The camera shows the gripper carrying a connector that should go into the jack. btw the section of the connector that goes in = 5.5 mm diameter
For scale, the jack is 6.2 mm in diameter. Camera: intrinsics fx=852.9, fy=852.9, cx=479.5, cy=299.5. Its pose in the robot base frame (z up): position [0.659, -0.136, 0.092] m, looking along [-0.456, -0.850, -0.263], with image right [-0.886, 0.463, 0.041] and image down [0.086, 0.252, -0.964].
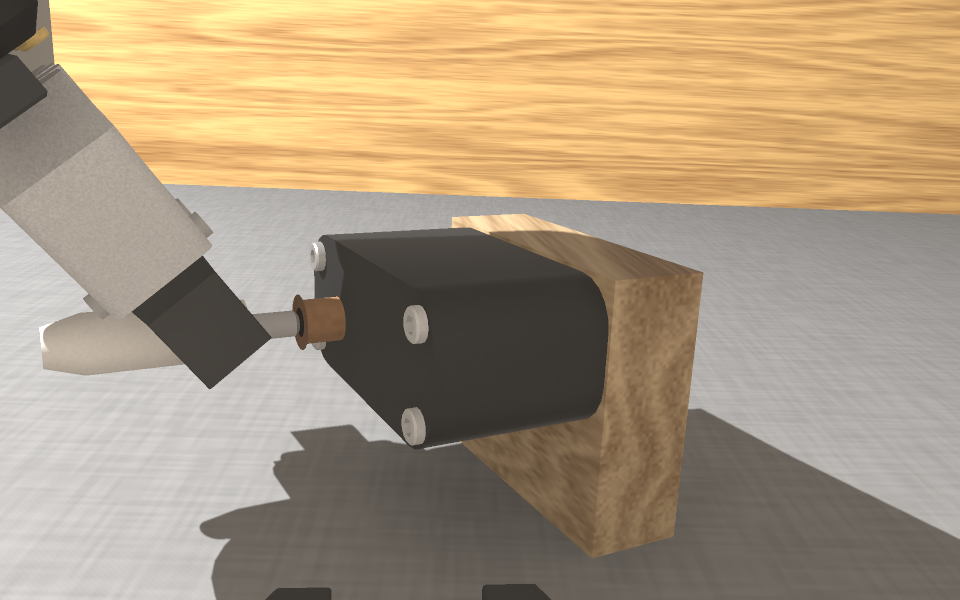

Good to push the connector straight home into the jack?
No. Move the connector 2 mm toward the viewer. Then push it straight in.
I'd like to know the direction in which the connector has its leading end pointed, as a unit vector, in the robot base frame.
[-1.00, 0.00, 0.00]
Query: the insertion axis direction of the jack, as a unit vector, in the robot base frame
[-1.00, 0.00, 0.00]
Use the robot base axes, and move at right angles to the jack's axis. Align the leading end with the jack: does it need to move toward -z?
No
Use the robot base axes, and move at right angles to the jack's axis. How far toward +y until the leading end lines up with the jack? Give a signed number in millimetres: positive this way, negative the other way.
2
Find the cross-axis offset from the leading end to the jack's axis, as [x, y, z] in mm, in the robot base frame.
[0.0, 1.6, 0.6]
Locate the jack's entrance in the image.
(300, 322)
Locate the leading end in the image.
(297, 323)
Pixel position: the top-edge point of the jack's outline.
(298, 307)
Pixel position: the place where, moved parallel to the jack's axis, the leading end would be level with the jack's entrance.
(298, 322)
